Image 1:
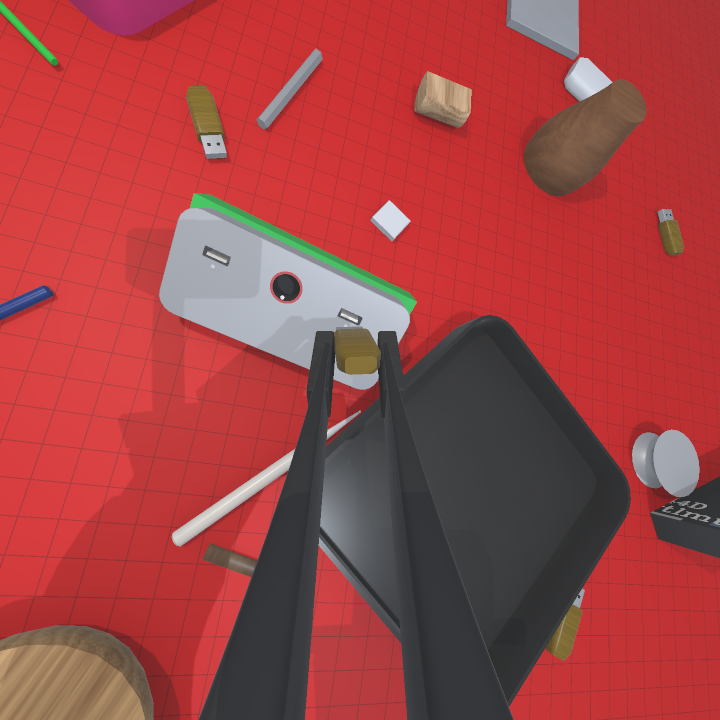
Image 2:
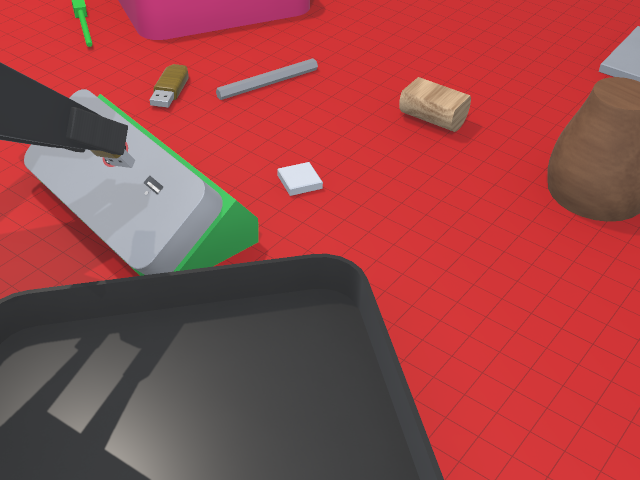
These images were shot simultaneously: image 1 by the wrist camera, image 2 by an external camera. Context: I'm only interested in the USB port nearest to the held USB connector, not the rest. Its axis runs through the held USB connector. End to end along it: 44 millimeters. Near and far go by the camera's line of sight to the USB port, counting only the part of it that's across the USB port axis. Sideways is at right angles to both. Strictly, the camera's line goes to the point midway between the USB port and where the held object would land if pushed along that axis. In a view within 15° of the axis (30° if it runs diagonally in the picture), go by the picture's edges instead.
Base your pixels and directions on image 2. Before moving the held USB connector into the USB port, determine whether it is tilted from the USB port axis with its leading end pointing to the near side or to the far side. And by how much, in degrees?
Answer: 2° to the far side
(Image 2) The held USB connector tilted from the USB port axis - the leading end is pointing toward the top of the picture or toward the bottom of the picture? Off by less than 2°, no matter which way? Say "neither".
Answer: Down
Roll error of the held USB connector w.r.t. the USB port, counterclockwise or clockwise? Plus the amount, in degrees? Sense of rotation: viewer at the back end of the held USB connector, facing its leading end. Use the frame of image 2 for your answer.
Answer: 26° counterclockwise
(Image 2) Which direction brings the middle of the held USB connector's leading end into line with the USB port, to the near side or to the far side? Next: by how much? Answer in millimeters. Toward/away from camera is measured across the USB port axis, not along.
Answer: 0.9 mm to the near side
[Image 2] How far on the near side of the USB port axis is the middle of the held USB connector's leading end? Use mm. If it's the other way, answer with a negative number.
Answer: -0.9
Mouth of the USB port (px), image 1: [350, 316]
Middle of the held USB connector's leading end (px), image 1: [349, 331]
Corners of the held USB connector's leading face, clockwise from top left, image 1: [335, 327], [362, 326], [362, 335], [336, 336]
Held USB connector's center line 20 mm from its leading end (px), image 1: [353, 344]
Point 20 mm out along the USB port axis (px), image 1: [351, 329]
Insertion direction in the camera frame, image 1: [-0.04, -0.40, 0.92]
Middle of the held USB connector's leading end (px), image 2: [123, 162]
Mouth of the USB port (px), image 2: [153, 184]
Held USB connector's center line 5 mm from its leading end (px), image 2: [118, 157]
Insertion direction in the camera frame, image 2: [0.41, 0.37, 0.83]
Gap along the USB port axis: 23.7 mm
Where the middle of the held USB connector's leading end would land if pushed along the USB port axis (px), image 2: [152, 184]
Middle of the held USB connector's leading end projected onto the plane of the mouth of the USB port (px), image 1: [348, 316]
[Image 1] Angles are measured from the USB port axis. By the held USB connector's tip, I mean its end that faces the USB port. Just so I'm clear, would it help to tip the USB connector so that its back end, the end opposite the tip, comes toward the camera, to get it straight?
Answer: No
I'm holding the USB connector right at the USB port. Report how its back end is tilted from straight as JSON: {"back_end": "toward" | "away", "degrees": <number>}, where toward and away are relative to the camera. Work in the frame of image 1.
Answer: {"back_end": "toward", "degrees": 4}
